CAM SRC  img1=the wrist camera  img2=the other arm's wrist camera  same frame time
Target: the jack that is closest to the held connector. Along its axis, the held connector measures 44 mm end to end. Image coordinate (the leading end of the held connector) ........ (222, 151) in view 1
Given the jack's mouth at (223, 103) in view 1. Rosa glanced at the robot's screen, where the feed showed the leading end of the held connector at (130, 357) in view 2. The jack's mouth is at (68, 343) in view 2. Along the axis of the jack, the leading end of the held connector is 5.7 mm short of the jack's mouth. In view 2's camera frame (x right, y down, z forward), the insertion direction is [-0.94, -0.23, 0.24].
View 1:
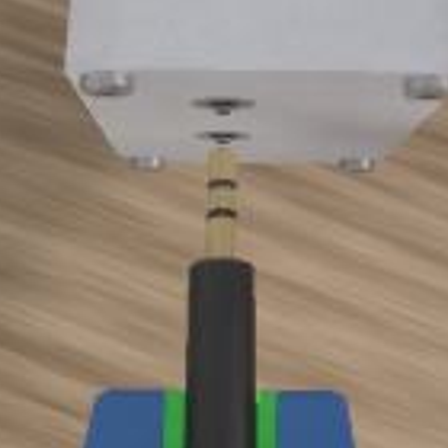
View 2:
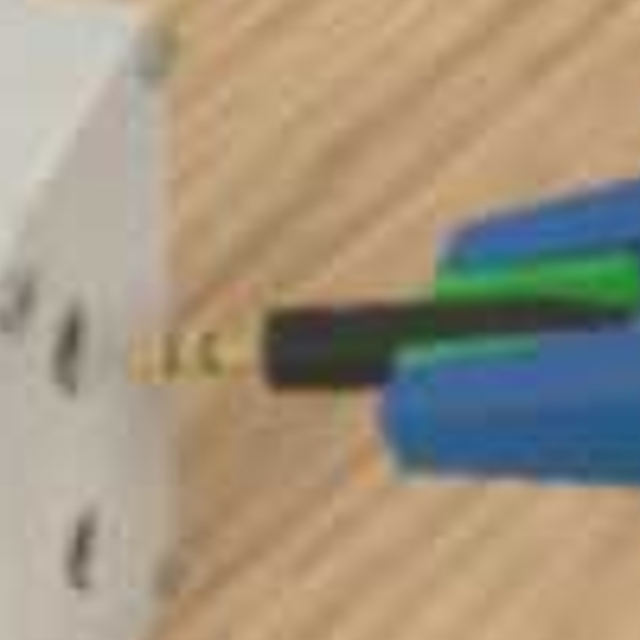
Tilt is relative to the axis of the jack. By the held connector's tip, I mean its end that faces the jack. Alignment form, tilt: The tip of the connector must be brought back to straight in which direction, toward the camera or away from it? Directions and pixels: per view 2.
The tip must be brought back 11° toward the camera.
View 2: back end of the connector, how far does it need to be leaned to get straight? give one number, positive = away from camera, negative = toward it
+11°
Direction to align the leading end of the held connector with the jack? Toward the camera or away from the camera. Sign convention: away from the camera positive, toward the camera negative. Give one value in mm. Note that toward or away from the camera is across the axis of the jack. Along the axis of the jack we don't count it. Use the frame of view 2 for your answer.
-0.1
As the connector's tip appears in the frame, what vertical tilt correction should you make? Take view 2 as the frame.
Tip tilted up
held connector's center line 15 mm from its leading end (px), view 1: (221, 278)
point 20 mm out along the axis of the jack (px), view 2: (286, 388)
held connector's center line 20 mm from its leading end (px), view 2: (343, 348)
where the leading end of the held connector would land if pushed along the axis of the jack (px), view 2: (68, 344)
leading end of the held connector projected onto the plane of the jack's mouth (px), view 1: (223, 103)
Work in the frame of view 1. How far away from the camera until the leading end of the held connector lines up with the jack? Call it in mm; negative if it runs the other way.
-0.1
